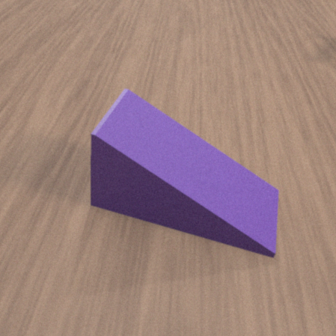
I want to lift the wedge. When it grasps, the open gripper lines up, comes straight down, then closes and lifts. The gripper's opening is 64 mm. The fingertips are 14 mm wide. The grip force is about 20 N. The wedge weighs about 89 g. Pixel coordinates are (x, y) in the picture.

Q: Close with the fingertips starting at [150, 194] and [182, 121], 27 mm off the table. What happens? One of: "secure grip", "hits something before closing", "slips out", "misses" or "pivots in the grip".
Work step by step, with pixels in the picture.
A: Way in: clear.
The fingers overlap it by 6 mm from their tips.
Width at the pads: 45 mm
Once gripped, the pads press on it head-on.
Weight: about 89 g
Center of mass: [166, 171], 1 mm horizontally from the middle of where it's gripped
The pads can hold that.
Answer: secure grip
